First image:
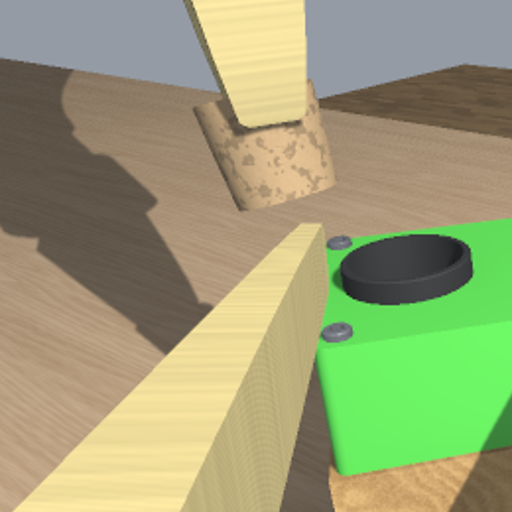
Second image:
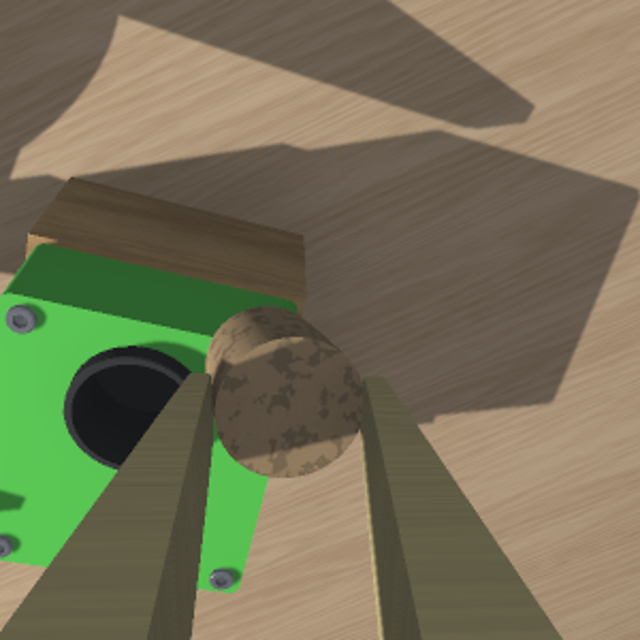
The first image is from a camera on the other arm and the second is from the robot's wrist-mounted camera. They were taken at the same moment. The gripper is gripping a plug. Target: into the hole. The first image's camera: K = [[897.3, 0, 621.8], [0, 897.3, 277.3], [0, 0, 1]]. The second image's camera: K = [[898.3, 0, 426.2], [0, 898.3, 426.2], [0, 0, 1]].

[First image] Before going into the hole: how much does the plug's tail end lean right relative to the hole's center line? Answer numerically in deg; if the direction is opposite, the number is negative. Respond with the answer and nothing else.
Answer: -9
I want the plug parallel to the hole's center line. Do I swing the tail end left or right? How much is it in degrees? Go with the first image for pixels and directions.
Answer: Right, 9 degrees
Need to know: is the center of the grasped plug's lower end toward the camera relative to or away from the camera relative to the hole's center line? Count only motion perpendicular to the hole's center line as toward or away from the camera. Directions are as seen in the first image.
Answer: Away
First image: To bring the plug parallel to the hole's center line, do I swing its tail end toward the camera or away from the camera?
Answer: Toward
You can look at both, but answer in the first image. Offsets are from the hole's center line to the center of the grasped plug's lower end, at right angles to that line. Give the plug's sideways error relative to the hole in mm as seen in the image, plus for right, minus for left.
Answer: -26.2 mm
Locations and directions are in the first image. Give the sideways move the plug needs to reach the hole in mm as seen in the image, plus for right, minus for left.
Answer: +26.2 mm
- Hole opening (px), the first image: (406, 256)
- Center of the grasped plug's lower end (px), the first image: (289, 196)
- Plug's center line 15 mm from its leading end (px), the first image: (269, 141)
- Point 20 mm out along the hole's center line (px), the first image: (395, 180)
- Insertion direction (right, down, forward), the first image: [0.04, 0.92, 0.40]
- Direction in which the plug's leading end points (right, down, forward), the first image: [0.24, 0.93, 0.27]
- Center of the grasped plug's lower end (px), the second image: (265, 362)
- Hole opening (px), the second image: (134, 417)
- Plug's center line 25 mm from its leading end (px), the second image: (289, 404)
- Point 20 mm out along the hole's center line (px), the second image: (121, 463)
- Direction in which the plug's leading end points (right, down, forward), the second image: [-0.34, -0.40, 0.85]
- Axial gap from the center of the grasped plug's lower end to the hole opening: 11.3 mm
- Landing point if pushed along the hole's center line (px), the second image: (266, 340)
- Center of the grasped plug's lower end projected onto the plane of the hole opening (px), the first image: (296, 235)
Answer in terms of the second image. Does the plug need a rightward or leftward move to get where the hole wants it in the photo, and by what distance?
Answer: Leftward, 26.7 mm
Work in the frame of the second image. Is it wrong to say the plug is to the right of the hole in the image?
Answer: No
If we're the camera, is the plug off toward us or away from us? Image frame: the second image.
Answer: toward us
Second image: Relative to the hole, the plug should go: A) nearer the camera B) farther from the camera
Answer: B
